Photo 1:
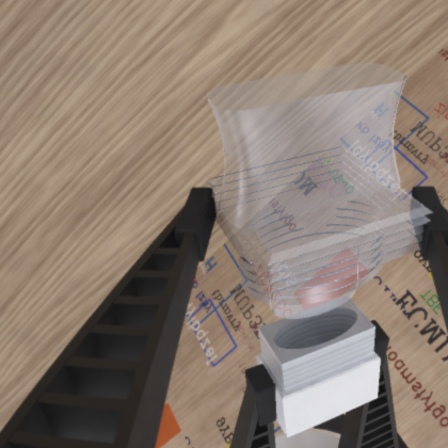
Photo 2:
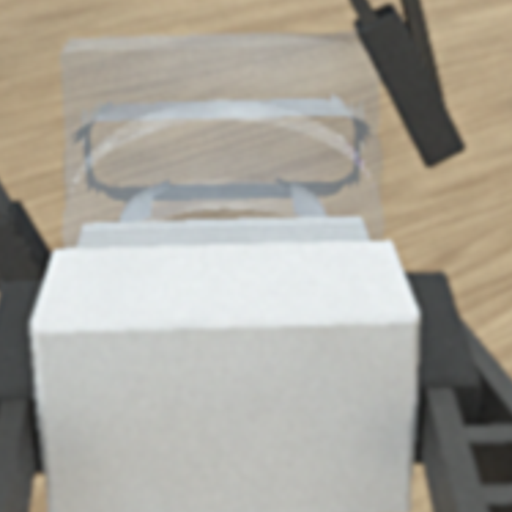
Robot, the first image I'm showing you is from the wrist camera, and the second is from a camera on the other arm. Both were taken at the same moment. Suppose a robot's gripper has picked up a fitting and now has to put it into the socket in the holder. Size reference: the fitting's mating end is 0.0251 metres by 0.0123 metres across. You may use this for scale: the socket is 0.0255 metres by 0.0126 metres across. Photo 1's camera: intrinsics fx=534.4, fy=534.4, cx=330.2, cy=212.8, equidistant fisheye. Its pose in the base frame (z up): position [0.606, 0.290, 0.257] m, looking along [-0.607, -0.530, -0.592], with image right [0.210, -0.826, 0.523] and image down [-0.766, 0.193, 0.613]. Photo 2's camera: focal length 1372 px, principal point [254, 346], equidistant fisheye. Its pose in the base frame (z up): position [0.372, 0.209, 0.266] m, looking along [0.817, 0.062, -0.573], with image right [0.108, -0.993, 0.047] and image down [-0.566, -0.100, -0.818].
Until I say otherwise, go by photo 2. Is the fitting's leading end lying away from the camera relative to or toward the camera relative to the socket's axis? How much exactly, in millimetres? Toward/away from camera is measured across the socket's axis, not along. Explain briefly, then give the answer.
Photo 2: leading end at [223, 258], socket at [224, 292]
Photo 1: leading end at [315, 299], socket at [316, 327]
Let g be the gap along the axis, d the offset away from photo 2's camera, and s the offset to the right in photo 2
s ≈ 0.0 mm
In photo 2 it looks 3.7 mm out along the axis: 0.35 g - 0.94 d = 3.7
In photo 1 it looks 7.5 mm out along the axis: 0.72 g + 0.63 d + 0.31 s = 7.5
Solving: g = 10.5 mm, d = 0.0 mm
Answer: 0.0 mm

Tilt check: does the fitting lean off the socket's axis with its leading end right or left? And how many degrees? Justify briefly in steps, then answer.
Leading end at [223, 258]
50 mm back along its center line: [222, 145]
If it were straight, that would be at [220, 146]
The difference has a component of 2.2 px right
At about 6.83 px/mm, that's 2.2 / 6.83 = 0.3 mm
Its rear end leans asin(0.3 / 50) = 0° that way
Answer: 0°

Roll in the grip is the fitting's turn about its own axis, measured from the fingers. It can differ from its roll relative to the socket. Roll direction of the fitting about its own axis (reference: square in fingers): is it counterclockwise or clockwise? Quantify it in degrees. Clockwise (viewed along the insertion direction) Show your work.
Across its leading end, its midline runs from [119, 261] to [327, 256]
Square in the fingers, that would run from [133, 305] to [316, 210]
So it's rolled about 27° counterclockwise
Answer: Counterclockwise, 27°

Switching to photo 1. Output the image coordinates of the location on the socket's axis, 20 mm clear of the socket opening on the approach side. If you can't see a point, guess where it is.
[314, 271]

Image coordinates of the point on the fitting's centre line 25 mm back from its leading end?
[313, 219]

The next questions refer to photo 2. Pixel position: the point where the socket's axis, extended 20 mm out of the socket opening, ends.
[222, 232]

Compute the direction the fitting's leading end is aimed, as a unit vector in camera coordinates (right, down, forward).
[0.02, 0.39, -0.92]

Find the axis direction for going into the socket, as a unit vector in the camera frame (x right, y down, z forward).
[0.03, 0.39, -0.92]

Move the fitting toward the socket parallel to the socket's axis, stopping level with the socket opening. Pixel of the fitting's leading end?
[224, 291]

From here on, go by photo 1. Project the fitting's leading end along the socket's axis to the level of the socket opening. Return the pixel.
[316, 327]
